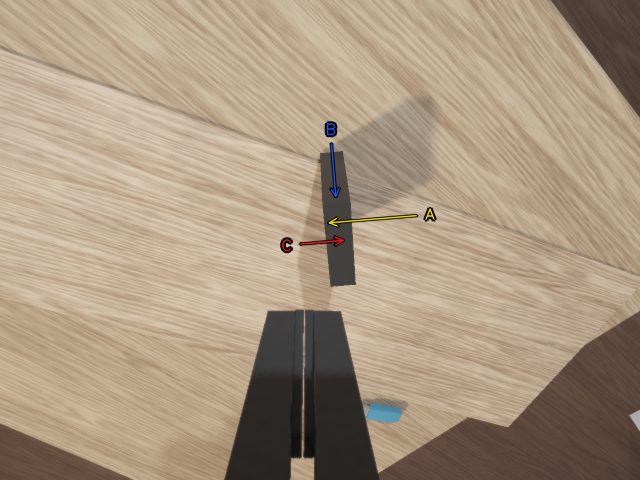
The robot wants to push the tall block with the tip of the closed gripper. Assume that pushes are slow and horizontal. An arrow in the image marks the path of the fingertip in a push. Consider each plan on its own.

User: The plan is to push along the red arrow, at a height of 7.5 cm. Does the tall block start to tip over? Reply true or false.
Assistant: true

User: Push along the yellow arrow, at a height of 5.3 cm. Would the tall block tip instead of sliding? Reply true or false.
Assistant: true
